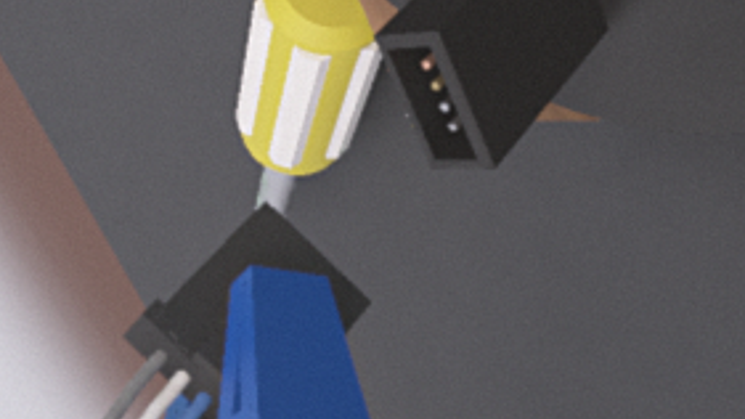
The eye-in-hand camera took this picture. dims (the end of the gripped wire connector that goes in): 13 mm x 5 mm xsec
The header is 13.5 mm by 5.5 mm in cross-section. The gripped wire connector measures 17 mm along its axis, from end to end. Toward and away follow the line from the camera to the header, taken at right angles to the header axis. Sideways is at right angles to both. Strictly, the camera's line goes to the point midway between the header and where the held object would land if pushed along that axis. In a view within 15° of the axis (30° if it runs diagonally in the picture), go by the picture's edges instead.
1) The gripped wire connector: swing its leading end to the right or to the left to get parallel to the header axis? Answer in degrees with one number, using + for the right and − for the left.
0

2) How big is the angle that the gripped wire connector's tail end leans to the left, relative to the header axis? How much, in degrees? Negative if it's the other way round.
0

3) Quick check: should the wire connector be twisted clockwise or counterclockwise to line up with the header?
clockwise

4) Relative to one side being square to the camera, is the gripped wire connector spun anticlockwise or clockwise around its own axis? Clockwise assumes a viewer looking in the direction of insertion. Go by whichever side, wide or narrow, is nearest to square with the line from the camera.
Clockwise

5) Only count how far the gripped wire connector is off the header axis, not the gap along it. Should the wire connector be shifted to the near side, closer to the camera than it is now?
Yes

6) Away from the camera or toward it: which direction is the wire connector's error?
Away from the camera.
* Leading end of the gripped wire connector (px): [308, 260]
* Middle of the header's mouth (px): [432, 105]
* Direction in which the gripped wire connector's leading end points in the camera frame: [0.56, -0.55, 0.62]
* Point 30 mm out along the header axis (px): [255, 299]
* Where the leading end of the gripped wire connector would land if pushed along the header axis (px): [436, 117]
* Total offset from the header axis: 1.5 mm
